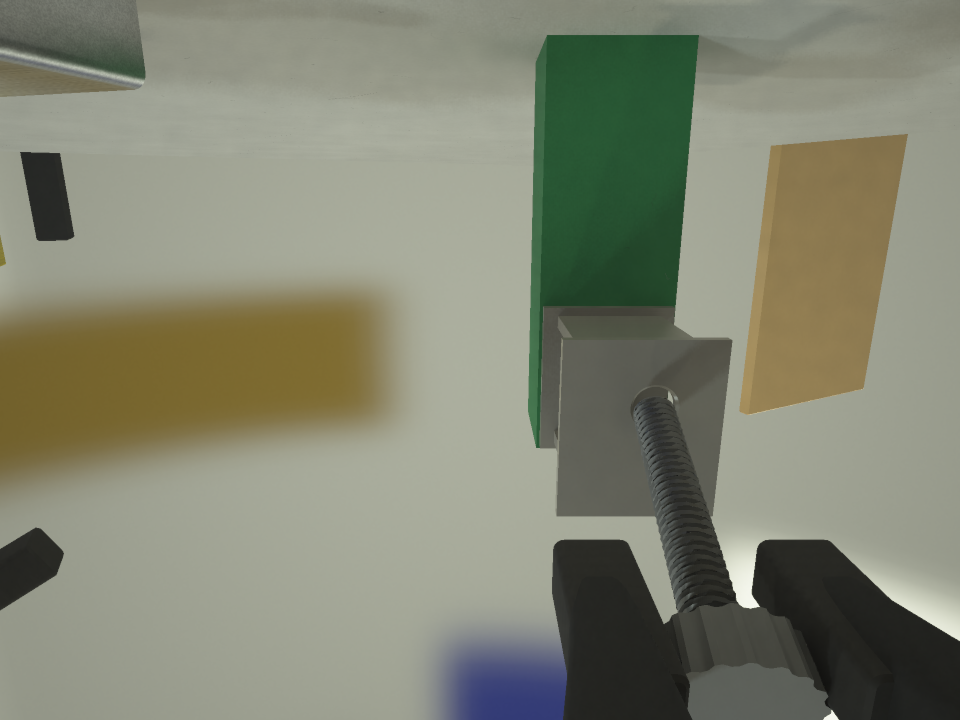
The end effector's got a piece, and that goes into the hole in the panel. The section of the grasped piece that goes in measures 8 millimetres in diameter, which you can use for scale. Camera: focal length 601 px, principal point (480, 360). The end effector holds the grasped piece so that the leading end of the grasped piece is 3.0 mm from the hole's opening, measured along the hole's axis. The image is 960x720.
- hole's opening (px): (654, 408)
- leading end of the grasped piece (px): (653, 411)
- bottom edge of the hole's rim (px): (653, 428)
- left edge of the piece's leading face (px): (633, 410)
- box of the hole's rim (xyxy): [633, 387, 676, 428]
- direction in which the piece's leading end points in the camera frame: [0.08, -0.52, 0.85]
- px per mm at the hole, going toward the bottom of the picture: 4.8
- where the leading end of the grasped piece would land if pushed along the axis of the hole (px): (649, 406)
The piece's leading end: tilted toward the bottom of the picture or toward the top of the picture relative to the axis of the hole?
up
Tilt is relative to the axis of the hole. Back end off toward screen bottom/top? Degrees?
Toward screen bottom, 16°
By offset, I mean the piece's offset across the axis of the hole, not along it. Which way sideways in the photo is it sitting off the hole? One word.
left
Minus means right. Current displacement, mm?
1.1 mm
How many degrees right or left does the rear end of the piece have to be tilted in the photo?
5° right.
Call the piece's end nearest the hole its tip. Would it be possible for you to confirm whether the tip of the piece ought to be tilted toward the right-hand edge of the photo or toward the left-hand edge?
It ought to be tilted toward the left-hand edge.
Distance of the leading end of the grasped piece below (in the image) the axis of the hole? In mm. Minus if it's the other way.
-0.4
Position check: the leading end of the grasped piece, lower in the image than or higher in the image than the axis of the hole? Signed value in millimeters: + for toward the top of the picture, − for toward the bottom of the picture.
+0.4
